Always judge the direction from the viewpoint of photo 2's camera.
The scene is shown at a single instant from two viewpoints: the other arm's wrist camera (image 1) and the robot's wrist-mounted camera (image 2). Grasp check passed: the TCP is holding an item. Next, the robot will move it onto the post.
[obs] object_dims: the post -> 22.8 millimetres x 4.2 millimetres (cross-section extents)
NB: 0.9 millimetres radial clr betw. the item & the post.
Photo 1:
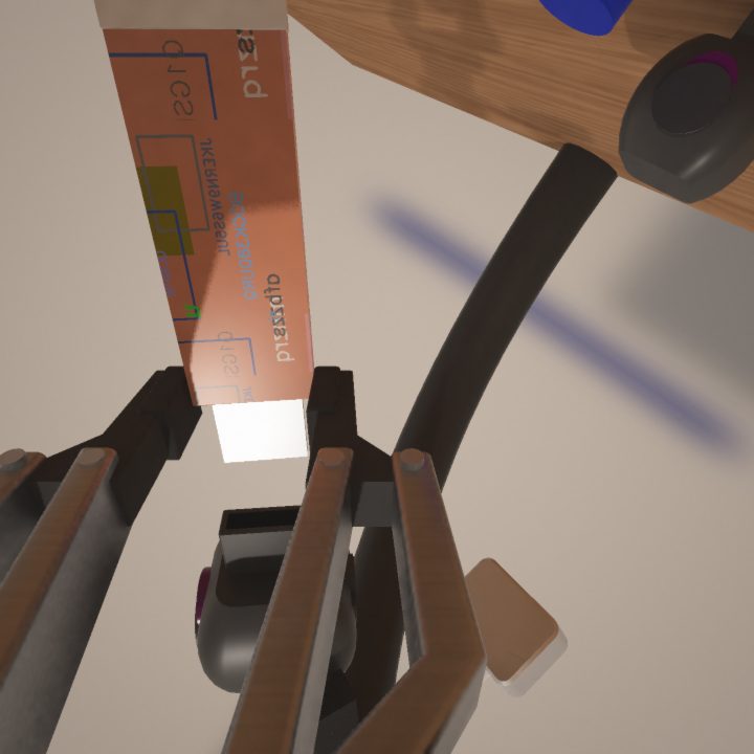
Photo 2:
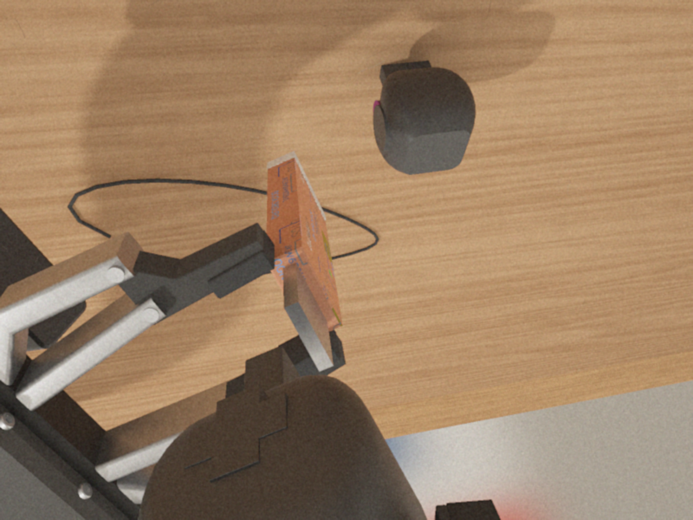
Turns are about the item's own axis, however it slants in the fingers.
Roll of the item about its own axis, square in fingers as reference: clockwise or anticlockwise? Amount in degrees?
anticlockwise, 23 degrees

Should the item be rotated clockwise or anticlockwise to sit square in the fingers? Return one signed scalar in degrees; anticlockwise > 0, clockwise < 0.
-23
